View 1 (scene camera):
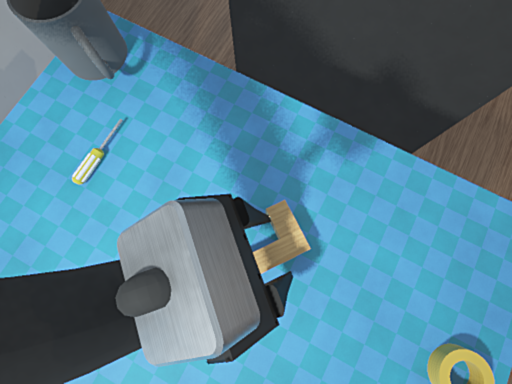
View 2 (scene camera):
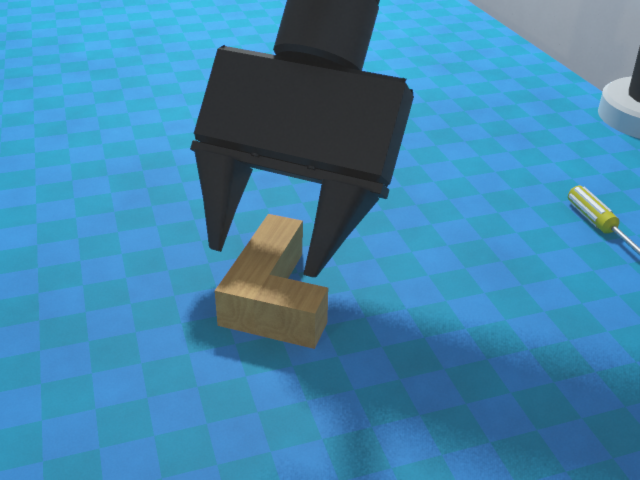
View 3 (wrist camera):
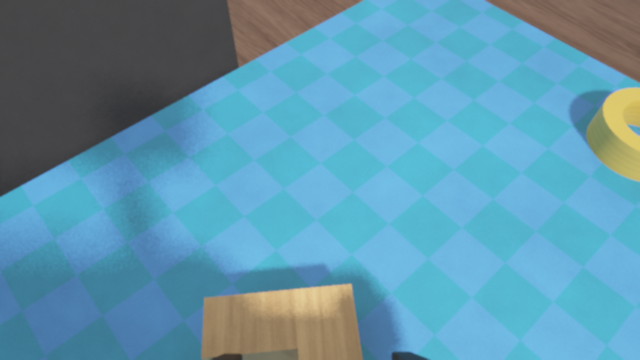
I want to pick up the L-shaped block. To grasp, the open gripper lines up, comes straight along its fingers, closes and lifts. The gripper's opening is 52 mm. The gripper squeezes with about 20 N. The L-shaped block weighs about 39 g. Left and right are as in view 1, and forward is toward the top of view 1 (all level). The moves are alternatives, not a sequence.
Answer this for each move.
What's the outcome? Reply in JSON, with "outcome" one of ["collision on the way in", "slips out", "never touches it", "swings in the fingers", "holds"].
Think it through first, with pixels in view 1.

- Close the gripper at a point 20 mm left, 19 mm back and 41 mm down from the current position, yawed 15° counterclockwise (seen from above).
Open fingertips: [246, 246] and [273, 284]
Their height above the table: -13 mm
Way in: a finger hits the table at [264, 293].
Answer: {"outcome": "collision on the way in"}

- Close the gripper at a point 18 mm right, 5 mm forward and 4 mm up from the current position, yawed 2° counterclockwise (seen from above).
Open fingertips: [288, 217] and [309, 266]
Their height above the table: 32 mm
Way in: clear.
Between the pads: nothing. They close 7 mm short of it.
Answer: {"outcome": "never touches it"}

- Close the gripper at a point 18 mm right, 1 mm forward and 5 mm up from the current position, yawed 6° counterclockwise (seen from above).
Open fingertips: [285, 221] and [311, 268]
Their height above the table: 33 mm
Way in: clear.
Between the pads: nothing. They close 8 mm short of it.
Answer: {"outcome": "never touches it"}

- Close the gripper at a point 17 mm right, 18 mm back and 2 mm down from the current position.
Open fingertips: [286, 240] and [306, 290]
Their height above the table: 26 mm
Way in: a finger hits the L-shaped block at [283, 237].
Answer: {"outcome": "collision on the way in"}

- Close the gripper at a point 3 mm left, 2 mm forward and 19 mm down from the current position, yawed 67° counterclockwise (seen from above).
Open fingertips: [250, 244] and [299, 245]
Their height above the table: 9 mm
Way in: a finger hits the L-shaped block at [249, 259].
Answer: {"outcome": "collision on the way in"}
